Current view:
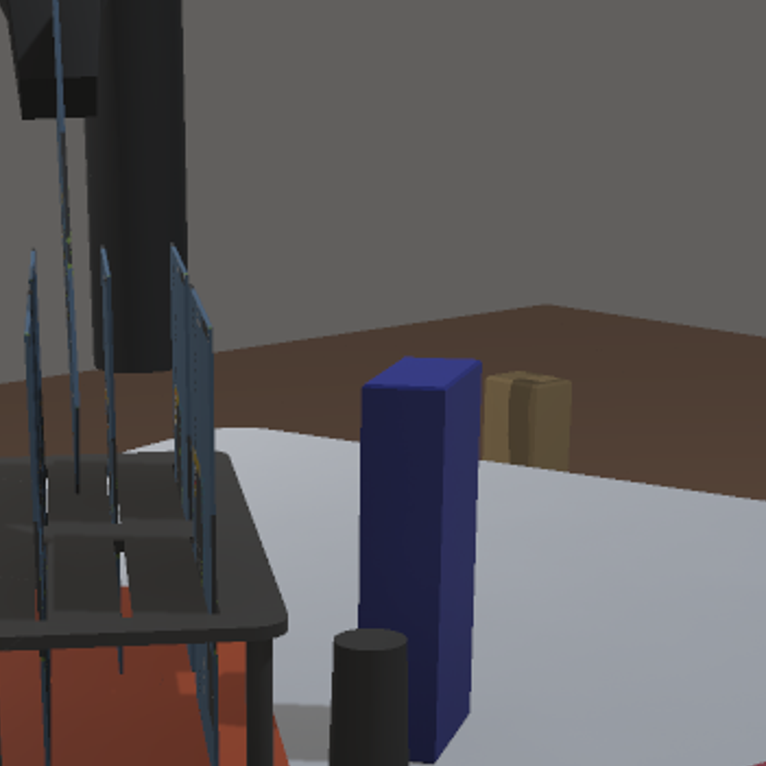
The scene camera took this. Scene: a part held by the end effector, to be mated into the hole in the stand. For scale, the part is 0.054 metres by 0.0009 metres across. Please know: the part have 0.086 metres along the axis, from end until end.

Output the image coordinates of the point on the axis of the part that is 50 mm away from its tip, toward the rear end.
(64, 208)
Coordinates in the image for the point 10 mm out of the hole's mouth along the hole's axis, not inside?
(121, 526)
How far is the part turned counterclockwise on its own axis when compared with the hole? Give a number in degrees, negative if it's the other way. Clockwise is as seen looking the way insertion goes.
+1
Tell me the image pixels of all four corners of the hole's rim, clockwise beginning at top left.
(113, 540), (123, 540), (133, 617), (121, 617)
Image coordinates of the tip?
(77, 454)
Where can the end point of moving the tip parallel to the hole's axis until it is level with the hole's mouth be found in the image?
(82, 570)
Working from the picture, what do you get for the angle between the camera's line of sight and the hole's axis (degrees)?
74°
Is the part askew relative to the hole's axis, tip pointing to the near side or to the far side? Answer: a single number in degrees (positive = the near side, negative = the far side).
+30
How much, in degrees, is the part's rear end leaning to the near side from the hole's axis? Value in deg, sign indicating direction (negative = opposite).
-30
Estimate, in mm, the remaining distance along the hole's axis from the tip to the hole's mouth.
23.2 mm
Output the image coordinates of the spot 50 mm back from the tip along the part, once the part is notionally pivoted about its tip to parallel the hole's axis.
(67, 185)
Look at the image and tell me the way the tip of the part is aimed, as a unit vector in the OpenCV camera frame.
[0.05, 0.99, -0.15]
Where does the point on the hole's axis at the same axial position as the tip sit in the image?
(119, 458)
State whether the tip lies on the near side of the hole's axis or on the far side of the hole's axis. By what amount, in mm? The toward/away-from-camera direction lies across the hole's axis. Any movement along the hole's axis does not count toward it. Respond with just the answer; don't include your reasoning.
Far side, 5.1 mm
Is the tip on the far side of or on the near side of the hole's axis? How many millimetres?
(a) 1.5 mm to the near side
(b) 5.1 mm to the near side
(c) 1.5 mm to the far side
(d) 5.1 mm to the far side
d
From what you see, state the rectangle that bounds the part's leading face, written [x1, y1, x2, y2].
[74, 410, 80, 492]
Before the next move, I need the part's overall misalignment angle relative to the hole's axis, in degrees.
30°
